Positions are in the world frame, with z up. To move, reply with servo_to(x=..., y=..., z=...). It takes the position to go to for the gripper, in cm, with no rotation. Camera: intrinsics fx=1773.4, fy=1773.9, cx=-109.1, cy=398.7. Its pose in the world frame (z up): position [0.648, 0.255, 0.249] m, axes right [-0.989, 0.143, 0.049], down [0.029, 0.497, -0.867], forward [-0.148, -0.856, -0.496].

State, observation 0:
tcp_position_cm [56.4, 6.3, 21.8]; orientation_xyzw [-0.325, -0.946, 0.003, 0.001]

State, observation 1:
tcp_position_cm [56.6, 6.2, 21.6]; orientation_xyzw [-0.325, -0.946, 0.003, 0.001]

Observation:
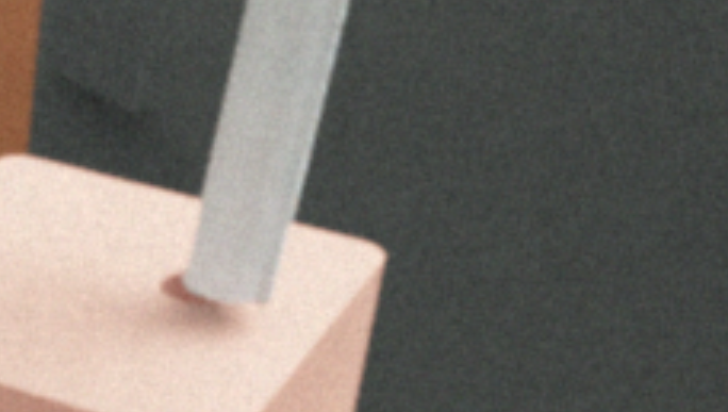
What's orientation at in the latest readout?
[-0.325, -0.946, 0.003, 0.001]
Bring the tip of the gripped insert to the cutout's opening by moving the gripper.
servo_to(x=56.6, y=5.4, z=21.3)
